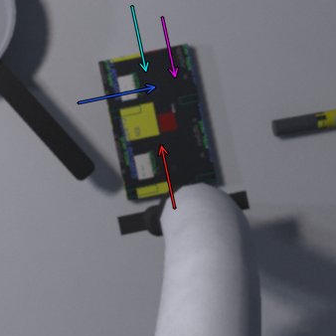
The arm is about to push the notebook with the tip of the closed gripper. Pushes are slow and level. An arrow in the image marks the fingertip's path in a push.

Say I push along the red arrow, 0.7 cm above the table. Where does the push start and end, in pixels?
From (174, 207) to (161, 146)

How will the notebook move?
It slides along with almost no turn.
